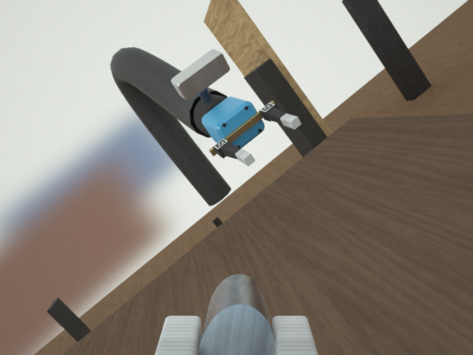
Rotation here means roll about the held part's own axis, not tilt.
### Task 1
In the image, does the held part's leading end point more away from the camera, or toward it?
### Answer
Away
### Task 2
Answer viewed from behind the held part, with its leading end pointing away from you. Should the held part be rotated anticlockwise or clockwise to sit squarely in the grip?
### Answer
Anticlockwise
